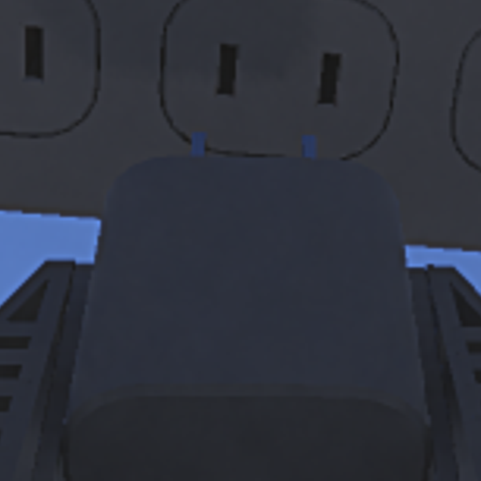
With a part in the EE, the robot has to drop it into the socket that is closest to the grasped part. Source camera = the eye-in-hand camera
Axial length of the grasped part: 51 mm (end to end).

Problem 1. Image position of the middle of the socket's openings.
[278, 76]
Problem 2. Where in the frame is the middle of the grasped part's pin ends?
[253, 154]
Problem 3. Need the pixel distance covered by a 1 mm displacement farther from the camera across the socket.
7.3
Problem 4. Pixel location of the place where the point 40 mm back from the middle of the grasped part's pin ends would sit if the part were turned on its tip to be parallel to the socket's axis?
[231, 368]
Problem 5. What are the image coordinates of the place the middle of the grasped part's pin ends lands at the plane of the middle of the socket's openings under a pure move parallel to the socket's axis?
[258, 109]
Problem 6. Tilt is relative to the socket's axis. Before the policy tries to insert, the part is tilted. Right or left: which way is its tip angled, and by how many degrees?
Left, 3 degrees
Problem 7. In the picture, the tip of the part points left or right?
left
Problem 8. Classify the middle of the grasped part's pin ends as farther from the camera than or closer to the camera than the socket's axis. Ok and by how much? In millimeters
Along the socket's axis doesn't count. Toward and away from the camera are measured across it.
Farther, 4.9 mm
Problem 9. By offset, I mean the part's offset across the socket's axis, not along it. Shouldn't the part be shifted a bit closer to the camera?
Yes
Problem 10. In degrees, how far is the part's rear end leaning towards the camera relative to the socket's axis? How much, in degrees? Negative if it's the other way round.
-6
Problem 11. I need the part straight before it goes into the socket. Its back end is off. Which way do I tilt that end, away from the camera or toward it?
Toward the camera.
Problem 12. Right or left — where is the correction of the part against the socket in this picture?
Right
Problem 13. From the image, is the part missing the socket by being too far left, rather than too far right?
Yes
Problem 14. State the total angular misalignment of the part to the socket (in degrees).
6°
